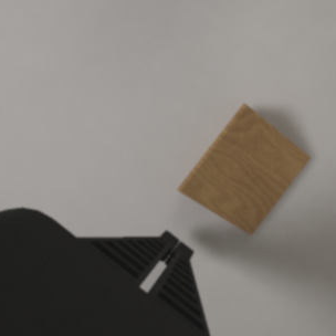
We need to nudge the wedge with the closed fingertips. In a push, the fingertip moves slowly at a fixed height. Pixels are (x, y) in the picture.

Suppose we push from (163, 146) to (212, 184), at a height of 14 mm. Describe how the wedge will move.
It slides, and turns counterclockwise by about 30° (seen from above).
